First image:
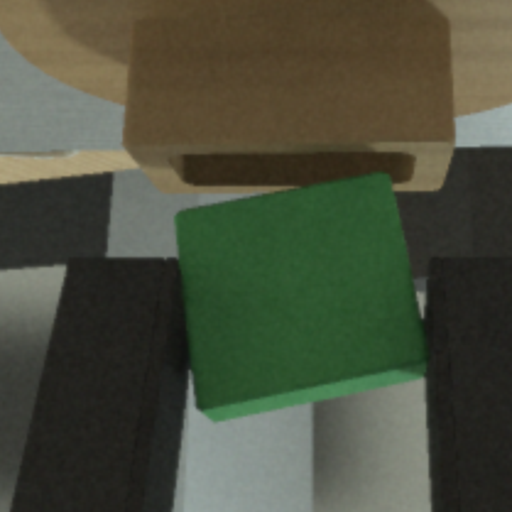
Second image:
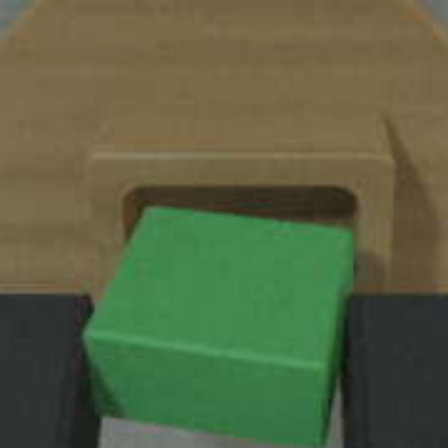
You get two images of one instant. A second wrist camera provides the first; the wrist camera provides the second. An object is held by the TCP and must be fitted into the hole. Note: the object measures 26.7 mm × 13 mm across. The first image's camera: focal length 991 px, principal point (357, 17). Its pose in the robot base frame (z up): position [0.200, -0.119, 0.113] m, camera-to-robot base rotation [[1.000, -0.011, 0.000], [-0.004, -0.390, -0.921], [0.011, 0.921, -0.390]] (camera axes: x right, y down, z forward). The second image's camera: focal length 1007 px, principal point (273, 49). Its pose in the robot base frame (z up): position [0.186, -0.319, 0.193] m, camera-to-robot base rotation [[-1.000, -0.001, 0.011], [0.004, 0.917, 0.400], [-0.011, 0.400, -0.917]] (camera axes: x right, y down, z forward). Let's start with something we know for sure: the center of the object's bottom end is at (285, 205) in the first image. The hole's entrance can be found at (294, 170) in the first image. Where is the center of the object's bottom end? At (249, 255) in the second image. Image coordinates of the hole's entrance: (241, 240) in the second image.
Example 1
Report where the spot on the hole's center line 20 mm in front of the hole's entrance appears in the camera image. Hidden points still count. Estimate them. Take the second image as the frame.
(234, 342)
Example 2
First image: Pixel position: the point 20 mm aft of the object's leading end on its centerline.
(312, 367)
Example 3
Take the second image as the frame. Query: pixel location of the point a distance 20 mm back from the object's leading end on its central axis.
(209, 373)
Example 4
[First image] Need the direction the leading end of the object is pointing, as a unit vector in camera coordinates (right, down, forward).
[-0.19, -0.87, 0.46]
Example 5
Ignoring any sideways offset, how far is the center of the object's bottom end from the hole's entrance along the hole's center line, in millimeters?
4.3 mm
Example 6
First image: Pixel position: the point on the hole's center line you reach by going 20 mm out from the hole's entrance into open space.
(292, 334)
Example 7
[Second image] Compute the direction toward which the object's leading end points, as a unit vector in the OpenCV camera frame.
[0.19, -0.47, 0.86]
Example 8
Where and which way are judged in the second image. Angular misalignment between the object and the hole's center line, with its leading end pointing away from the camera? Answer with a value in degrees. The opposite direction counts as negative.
-6
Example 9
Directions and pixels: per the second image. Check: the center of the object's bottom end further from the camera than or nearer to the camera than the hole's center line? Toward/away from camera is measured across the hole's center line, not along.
Nearer
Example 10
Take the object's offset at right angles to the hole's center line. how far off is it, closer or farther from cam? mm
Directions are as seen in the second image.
closer, 0.8 mm
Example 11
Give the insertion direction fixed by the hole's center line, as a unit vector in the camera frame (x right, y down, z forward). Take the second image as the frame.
[0.01, -0.40, 0.92]
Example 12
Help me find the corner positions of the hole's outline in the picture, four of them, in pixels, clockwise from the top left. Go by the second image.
(120, 185), (359, 185), (356, 293), (129, 293)
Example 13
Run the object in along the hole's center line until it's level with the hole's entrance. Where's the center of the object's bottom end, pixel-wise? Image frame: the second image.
(250, 236)
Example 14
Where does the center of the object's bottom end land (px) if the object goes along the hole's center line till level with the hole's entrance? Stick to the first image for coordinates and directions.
(285, 171)
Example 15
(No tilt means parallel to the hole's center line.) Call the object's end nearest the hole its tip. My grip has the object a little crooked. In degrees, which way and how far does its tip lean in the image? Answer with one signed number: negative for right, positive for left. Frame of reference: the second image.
-10°
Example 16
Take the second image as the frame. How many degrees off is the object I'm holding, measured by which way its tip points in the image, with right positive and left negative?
10°
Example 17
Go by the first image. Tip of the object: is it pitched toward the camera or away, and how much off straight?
Away, 6°
